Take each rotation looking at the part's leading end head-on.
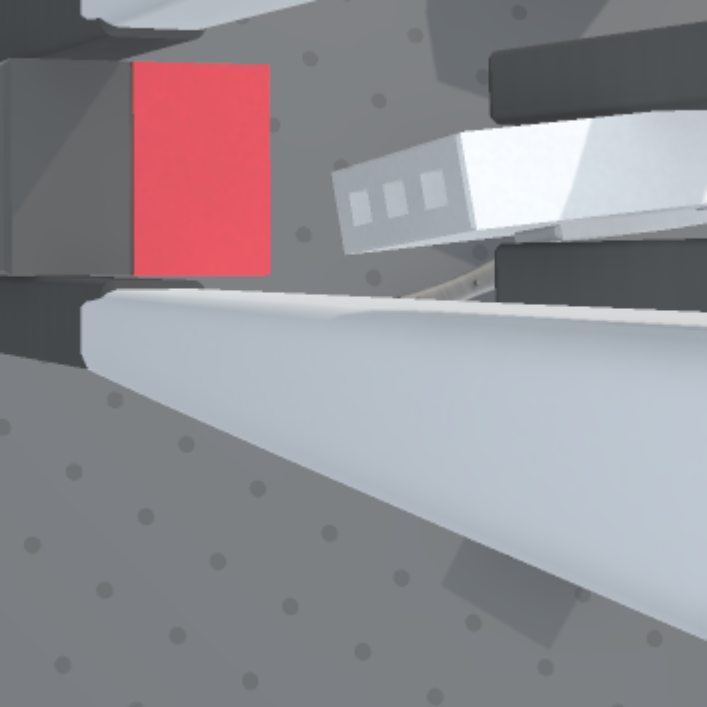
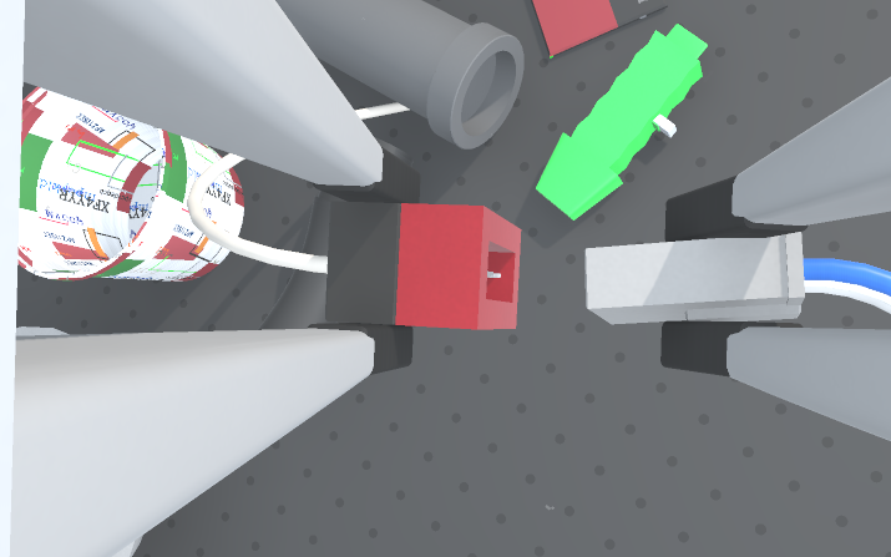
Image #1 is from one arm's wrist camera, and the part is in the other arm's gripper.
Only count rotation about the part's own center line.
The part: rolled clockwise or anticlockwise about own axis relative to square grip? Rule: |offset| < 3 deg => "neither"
anticlockwise
